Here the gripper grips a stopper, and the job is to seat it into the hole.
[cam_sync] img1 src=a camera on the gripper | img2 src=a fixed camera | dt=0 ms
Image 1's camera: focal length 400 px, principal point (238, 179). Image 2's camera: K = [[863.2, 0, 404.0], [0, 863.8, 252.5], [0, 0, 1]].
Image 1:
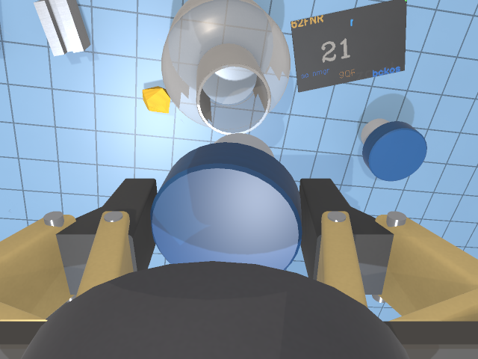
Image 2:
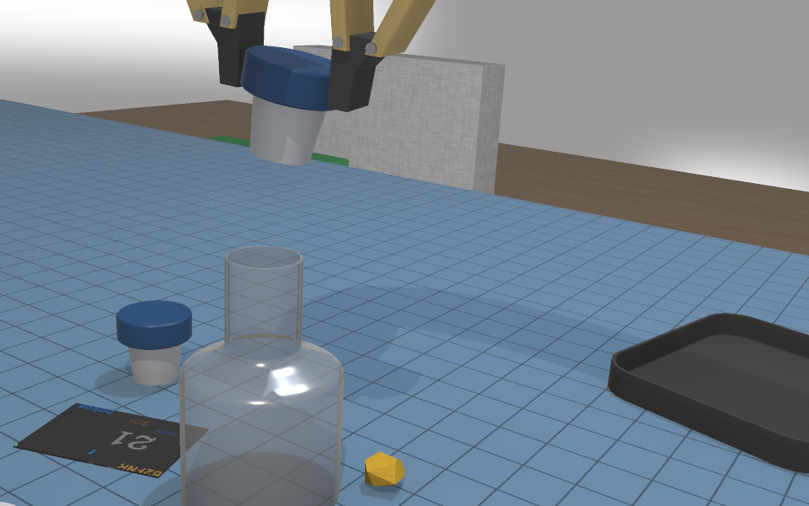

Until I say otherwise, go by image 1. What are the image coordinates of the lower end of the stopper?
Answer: (240, 165)
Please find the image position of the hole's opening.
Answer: (234, 101)
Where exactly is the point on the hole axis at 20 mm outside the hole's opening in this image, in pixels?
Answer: (237, 116)
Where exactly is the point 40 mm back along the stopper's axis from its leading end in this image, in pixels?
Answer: (225, 226)
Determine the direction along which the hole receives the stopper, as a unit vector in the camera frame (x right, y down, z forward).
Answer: [-0.09, -0.50, 0.86]
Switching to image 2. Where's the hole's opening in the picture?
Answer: (264, 256)
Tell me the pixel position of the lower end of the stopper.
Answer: (280, 154)
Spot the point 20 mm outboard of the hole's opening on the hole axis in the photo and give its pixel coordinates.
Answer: (264, 214)
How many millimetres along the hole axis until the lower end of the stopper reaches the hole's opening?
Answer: 46.4 mm
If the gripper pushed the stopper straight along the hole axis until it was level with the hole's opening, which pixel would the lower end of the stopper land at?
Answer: (278, 252)
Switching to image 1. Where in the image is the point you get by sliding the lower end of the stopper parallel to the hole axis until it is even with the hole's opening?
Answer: (232, 121)
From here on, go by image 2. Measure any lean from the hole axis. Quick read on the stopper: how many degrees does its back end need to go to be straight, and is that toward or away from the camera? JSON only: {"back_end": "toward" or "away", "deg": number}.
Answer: {"back_end": "away", "deg": 7}
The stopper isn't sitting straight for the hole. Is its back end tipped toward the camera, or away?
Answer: Toward
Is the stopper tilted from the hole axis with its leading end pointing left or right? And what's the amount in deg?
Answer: left, 9°
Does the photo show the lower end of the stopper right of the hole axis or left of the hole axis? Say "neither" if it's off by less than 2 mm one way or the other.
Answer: right
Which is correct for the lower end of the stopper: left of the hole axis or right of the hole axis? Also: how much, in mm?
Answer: right, 6.4 mm
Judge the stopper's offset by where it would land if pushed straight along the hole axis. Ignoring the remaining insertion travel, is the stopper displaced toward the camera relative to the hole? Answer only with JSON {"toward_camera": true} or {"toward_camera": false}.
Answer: {"toward_camera": false}
